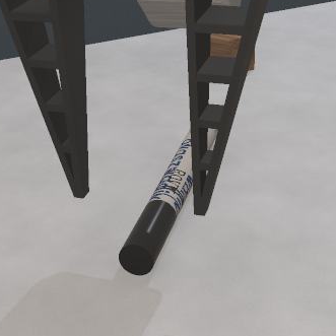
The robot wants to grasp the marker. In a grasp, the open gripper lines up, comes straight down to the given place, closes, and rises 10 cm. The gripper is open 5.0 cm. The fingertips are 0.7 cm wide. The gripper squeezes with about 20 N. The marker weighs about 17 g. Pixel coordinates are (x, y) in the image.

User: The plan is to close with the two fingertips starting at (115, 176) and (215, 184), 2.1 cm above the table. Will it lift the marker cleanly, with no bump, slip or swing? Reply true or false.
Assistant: false
